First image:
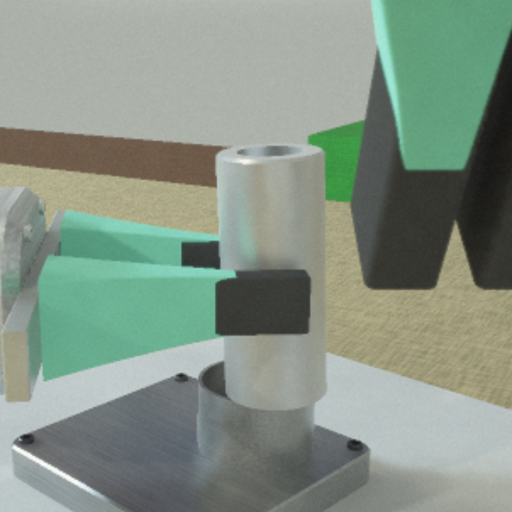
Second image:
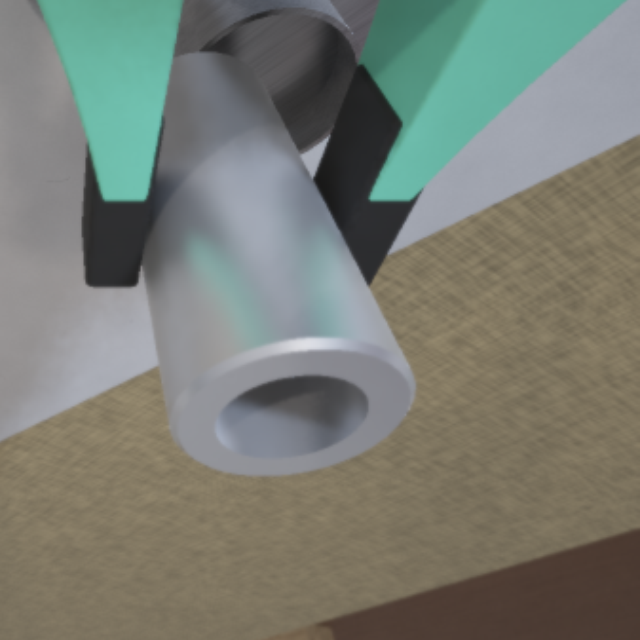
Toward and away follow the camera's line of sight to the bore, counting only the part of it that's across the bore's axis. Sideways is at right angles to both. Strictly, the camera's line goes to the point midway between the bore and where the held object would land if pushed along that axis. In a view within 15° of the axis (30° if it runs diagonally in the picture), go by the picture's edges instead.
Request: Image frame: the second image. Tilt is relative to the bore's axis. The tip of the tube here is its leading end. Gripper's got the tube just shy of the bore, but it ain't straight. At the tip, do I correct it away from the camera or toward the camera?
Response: Toward
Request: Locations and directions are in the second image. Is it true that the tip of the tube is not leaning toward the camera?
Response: Yes
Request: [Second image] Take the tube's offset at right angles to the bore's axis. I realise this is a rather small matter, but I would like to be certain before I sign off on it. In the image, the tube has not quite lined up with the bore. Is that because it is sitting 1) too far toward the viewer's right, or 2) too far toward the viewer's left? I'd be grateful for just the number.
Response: 2
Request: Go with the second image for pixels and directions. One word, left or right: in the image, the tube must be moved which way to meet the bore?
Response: right
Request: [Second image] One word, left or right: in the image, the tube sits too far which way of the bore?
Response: left
